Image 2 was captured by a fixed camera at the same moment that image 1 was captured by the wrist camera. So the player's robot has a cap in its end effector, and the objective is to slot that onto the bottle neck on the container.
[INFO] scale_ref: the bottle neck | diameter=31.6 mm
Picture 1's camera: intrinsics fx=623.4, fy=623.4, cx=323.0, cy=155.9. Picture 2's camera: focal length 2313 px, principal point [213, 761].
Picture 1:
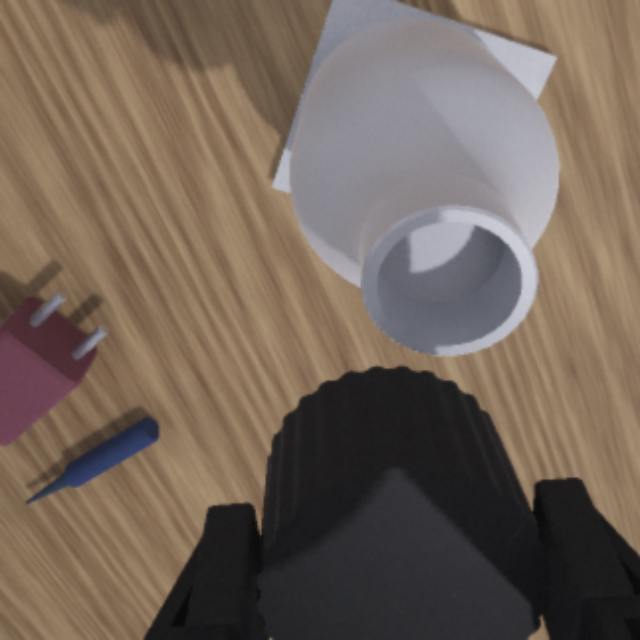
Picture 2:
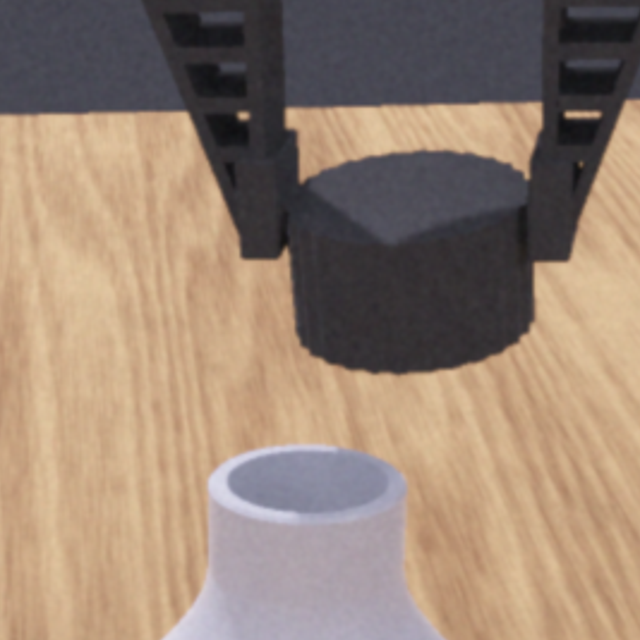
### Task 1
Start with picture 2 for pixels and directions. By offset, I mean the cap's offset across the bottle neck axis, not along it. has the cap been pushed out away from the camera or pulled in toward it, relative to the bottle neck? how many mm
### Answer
pushed out away from the camera, 19.0 mm

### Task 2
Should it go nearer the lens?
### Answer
Yes

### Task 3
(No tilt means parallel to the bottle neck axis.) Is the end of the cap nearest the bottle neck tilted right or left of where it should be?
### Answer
right

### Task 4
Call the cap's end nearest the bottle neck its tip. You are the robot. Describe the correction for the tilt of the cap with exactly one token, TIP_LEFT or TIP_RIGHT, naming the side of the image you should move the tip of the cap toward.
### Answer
TIP_LEFT

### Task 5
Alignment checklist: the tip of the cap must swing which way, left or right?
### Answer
left

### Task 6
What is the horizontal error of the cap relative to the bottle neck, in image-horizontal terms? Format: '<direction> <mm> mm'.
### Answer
right 16.5 mm

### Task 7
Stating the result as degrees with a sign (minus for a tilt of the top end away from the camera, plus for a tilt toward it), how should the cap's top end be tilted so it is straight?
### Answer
-6°

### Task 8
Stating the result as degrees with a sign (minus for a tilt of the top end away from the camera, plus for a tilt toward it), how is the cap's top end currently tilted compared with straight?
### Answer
+6°

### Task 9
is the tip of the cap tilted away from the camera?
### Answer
yes
